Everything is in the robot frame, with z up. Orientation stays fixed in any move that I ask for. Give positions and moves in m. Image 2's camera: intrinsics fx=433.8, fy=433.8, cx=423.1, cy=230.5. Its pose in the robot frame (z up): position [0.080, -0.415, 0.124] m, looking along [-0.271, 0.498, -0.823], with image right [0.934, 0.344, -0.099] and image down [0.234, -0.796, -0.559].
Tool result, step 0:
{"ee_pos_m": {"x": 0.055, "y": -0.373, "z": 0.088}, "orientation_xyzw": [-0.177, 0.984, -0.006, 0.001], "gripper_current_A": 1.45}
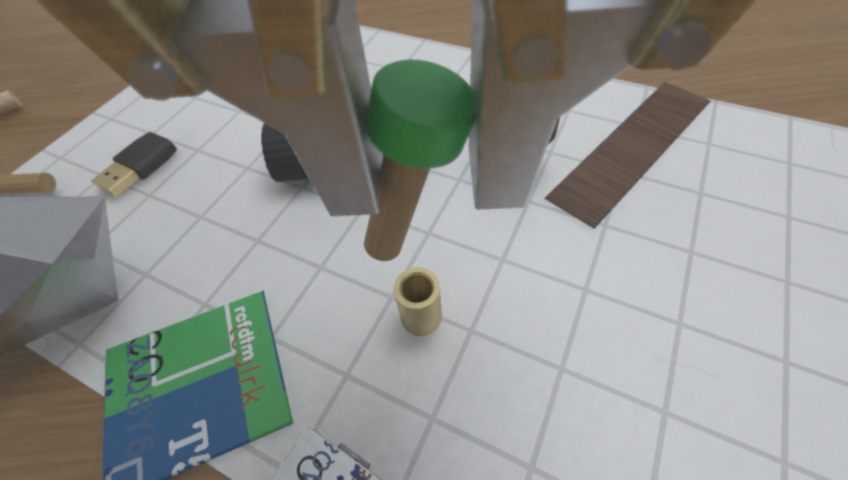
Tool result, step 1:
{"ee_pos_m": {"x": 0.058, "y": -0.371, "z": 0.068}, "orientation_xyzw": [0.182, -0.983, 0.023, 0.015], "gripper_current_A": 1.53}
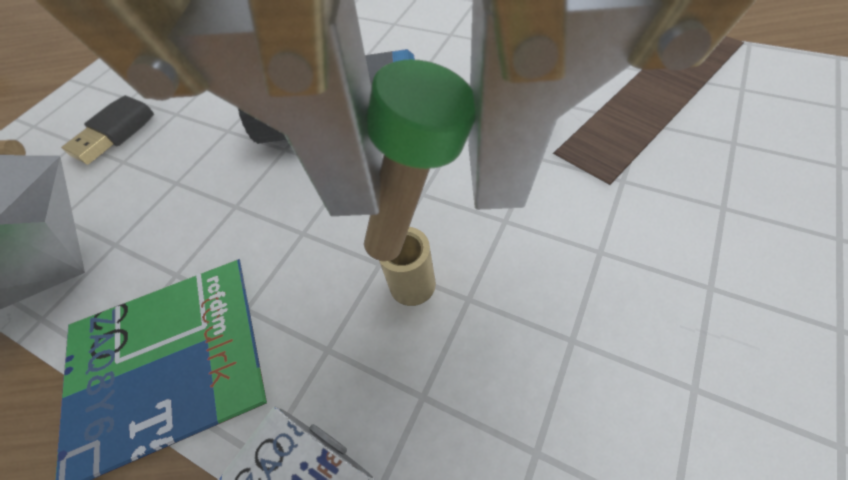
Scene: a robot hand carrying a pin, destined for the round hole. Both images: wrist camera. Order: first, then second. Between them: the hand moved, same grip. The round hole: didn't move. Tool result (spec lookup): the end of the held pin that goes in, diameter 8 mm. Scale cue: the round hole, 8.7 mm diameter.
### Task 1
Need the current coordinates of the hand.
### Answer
{"x": 0.058, "y": -0.371, "z": 0.068}
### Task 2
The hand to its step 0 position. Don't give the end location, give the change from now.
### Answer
{"x": -0.003, "y": -0.002, "z": 0.020}
